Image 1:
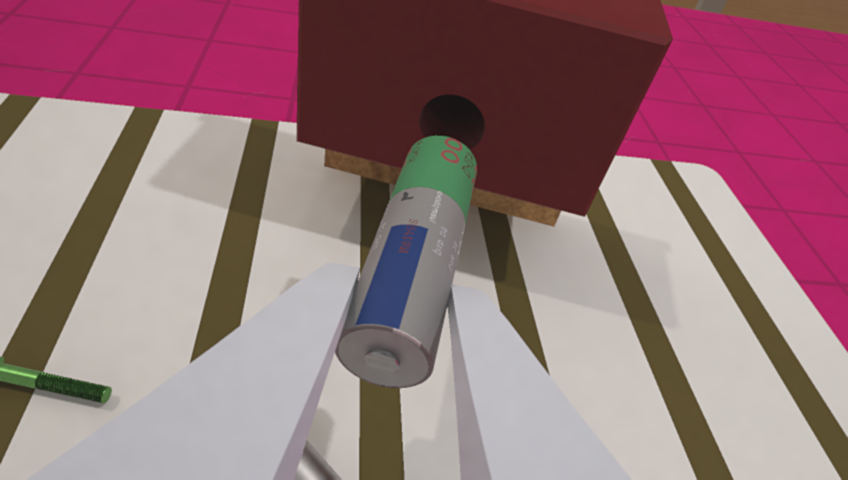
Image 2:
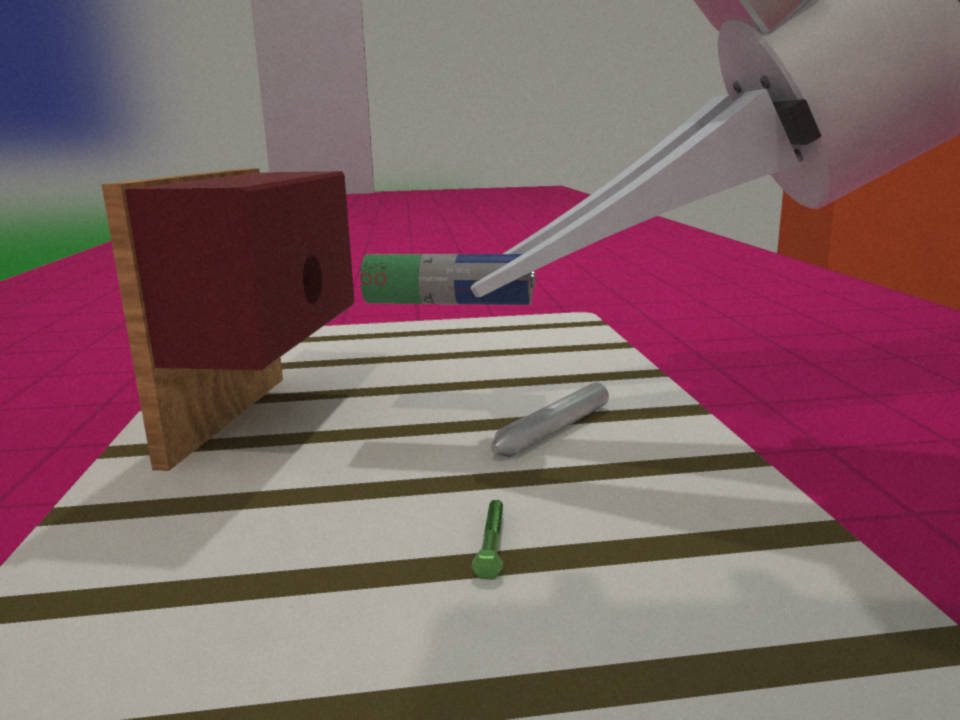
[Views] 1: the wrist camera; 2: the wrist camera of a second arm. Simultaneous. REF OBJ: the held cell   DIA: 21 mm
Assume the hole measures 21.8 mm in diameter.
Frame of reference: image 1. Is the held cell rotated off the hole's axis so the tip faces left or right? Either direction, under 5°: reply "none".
none
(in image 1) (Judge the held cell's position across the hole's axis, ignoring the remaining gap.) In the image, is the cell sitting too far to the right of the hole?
Yes
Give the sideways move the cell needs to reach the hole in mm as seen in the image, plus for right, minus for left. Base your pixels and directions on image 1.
-0.7 mm
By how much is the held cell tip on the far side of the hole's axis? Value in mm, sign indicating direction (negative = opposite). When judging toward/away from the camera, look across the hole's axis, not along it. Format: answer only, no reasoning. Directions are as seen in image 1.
-0.5
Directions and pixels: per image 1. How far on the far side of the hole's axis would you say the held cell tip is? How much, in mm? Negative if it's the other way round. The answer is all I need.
-0.5
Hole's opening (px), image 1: (451, 125)
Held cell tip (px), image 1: (441, 166)
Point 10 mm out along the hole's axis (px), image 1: (446, 141)
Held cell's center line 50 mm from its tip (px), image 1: (404, 288)
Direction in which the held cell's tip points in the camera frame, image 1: [0.19, -0.66, 0.73]
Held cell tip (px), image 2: (367, 278)
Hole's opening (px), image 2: (312, 279)
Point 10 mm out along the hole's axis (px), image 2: (335, 279)
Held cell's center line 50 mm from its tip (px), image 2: (483, 279)
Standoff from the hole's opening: 24.1 mm
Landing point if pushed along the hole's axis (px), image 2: (313, 278)
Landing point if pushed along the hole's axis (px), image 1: (454, 124)
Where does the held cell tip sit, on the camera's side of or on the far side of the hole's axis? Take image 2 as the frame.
Far side
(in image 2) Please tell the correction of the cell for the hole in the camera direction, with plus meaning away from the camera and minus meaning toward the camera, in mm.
-0.7 mm
